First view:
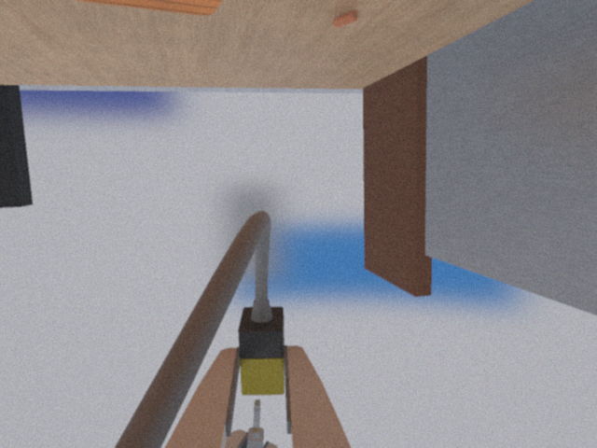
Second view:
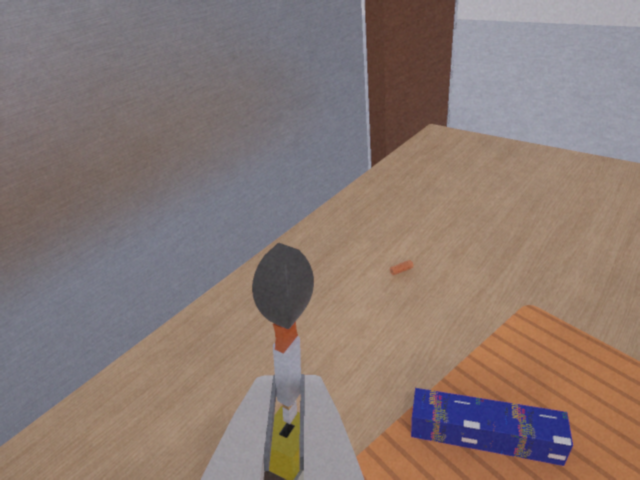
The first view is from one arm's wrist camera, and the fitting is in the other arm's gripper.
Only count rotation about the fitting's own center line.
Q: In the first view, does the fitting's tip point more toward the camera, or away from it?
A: toward
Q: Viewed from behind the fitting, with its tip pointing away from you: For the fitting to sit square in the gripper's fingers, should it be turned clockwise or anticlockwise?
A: anticlockwise
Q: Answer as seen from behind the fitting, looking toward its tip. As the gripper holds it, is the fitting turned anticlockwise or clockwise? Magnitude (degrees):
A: 31° clockwise
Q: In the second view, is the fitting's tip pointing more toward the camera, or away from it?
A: away
